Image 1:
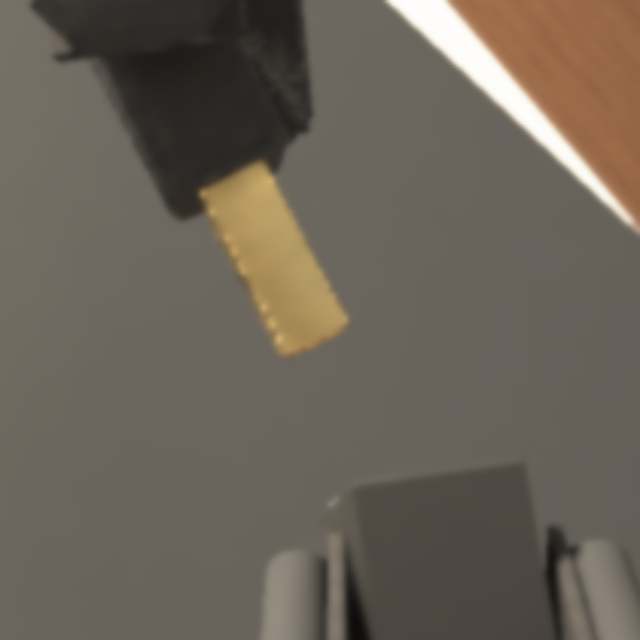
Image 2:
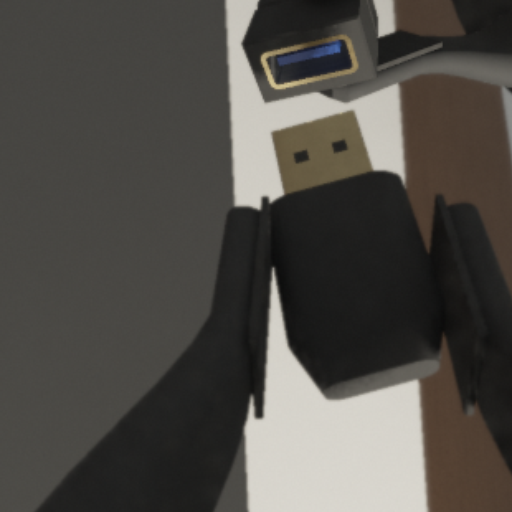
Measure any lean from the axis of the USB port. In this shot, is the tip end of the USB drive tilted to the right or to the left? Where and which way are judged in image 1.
It's tilted to the right.
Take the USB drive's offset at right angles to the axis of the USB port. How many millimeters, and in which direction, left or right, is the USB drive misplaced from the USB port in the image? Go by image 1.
5 mm, left
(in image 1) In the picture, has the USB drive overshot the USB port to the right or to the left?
It has overshot to the left.
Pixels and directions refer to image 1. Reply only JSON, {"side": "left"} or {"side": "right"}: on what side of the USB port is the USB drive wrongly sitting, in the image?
{"side": "left"}
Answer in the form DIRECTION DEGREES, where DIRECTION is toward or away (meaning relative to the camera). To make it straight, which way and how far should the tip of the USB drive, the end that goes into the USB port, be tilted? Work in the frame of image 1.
toward 15
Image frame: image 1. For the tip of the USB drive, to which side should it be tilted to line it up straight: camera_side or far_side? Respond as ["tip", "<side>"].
["tip", "camera_side"]
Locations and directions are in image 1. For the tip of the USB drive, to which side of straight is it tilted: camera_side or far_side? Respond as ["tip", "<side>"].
["tip", "far_side"]
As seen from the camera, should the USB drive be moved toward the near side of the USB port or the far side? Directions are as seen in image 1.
far
